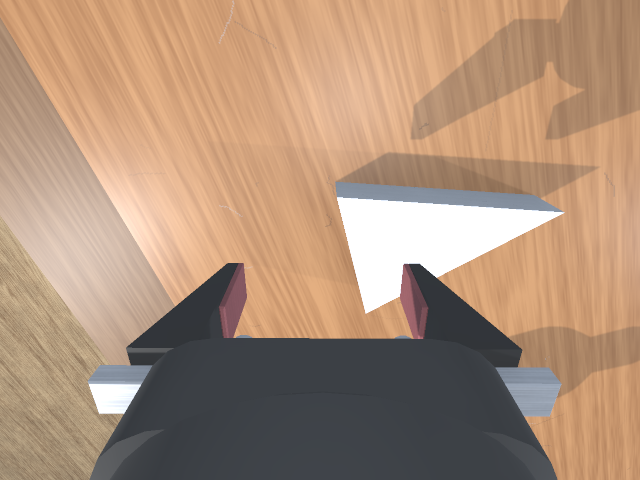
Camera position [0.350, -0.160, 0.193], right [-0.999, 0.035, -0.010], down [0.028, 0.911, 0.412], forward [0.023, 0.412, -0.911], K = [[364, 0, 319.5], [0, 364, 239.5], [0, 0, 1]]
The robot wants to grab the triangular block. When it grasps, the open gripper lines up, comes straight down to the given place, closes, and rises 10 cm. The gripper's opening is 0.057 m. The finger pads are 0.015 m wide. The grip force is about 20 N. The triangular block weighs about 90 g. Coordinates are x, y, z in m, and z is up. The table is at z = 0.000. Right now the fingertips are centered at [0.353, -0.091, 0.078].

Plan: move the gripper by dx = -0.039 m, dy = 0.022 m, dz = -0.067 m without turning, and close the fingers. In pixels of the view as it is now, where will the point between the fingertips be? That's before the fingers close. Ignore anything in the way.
[394, 251]

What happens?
A finger hits the triangular block on the way in.
